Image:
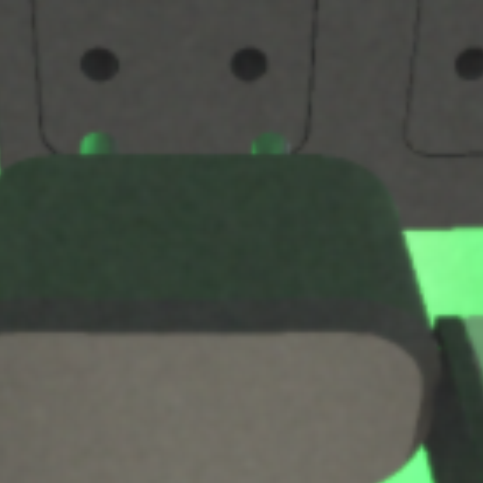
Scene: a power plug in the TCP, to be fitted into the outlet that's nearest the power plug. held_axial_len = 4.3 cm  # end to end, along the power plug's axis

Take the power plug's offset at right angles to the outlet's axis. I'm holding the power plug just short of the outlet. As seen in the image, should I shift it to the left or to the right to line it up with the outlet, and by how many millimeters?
To the left, 1 mm
